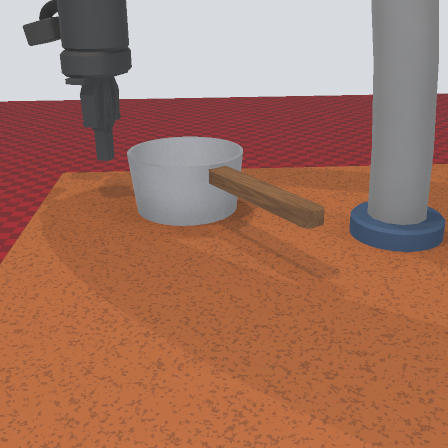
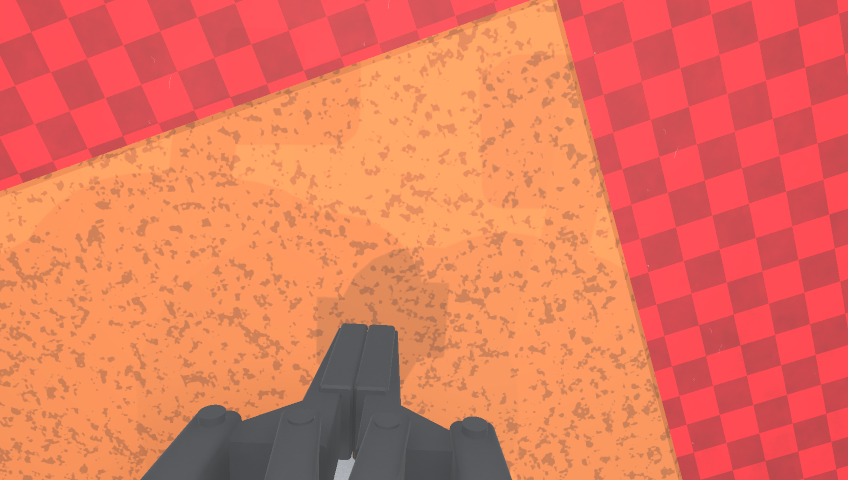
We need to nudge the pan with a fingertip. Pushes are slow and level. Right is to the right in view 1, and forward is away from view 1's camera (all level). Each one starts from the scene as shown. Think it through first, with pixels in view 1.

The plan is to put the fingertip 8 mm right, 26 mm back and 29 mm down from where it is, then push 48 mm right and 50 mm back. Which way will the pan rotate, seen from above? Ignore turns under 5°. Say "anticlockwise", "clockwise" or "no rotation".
Center of mass: [191, 187]
Path: [110, 189] to [147, 203]
Looking along the push, its line passes 41 mm right of the center of mass.
Pushing on the right turns it counterclockwise.
Answer: anticlockwise

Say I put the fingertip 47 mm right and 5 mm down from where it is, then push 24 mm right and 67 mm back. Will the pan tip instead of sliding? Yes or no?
Center of mass: [191, 187]
Path: [146, 162] to [160, 180]
The push is 35 mm up, and the edge of the base is 44 mm past the center of mass.
Tipping takes table friction over about 1.3, and most tables have less.
Answer: No

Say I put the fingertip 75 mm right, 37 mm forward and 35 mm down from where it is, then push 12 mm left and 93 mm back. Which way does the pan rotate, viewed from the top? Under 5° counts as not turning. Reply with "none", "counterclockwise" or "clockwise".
Center of mass: [191, 187]
Path: [173, 177] to [155, 202]
Looking along the push, its line passes 43 mm right of the center of mass.
Pushing on the right turns it counterclockwise.
Answer: counterclockwise

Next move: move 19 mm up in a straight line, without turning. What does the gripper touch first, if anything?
Path of the gripper's tip: [105, 158] to [104, 142]
Height above the table: 40 mm to 60 mm
Nothing is in the way.
Answer: Nothing
